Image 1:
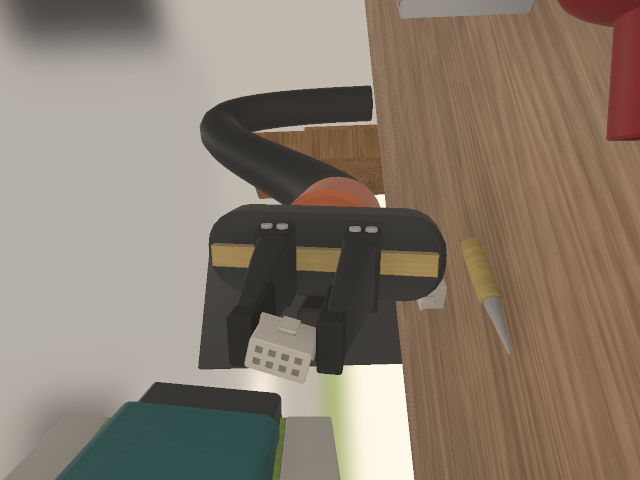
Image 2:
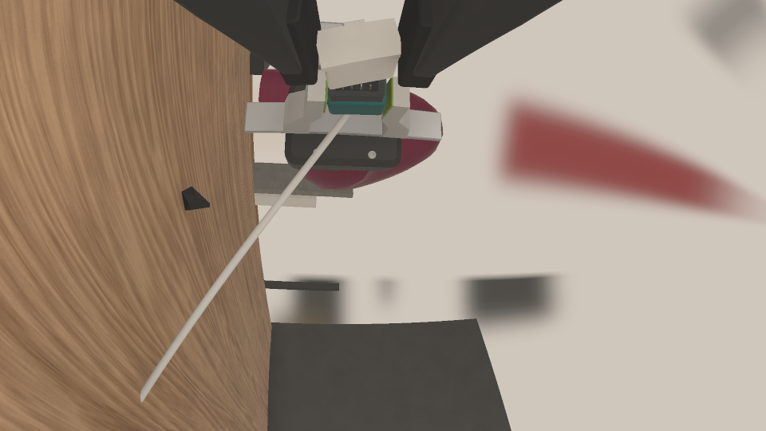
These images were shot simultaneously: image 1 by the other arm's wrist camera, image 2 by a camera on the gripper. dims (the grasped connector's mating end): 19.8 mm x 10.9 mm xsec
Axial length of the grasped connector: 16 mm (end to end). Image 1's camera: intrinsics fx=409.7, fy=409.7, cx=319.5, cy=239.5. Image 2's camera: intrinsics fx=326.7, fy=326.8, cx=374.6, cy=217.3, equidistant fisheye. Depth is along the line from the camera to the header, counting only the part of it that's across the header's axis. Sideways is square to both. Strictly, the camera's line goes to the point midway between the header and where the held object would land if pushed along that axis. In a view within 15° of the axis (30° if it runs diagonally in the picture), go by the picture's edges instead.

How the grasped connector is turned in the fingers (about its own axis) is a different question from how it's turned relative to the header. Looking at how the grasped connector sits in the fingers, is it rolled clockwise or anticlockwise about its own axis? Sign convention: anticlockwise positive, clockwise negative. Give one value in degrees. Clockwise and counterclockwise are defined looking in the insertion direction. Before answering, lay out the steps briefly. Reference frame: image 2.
Across its leading end, its midline runs from (325, 74) to (390, 62)
Square in the fingers, that would run from (324, 67) to (391, 68)
So it's rolled about 14° anticlockwise
Answer: 14
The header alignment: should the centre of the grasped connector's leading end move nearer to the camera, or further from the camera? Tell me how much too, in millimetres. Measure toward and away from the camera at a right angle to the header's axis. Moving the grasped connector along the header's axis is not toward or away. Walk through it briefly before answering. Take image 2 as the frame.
Image 2: leading end at (358, 67), header at (356, 79)
Image 1: leading end at (277, 361), header at (217, 423)
Let g be the gap along the axis, d the offset away from image 2's camera, and s the offset to the right in image 2
s ≈ 0.3 mm
In image 2 it looks 3.6 mm out along the axis: 0.39 g + 0.92 d = 3.6
In image 1 it looks 22.7 mm out along the axis: 0.71 g + 0.63 d - 0.32 s = 22.7
Solving: g = 45.9 mm, d = -15.5 mm
Answer: 15.5 mm further
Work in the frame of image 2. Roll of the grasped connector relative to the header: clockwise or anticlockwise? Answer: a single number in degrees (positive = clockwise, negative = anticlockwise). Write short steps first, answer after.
Across its leading end, its midline runs from (325, 74) to (390, 62)
Matched to the header, that would run from (324, 67) to (391, 68)
So it's rolled about 14° anticlockwise
Answer: -14
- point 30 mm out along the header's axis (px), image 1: (261, 342)
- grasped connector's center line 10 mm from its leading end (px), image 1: (284, 344)
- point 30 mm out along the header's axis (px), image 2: (357, 47)
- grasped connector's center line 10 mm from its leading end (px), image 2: (358, 52)
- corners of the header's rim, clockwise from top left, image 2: (334, 68), (379, 68), (379, 91), (333, 90)
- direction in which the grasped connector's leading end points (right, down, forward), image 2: [-0.06, -0.02, 1.00]
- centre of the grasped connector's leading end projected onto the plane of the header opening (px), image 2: (356, 112)
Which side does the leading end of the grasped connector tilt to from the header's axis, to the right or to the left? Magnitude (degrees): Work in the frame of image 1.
0°
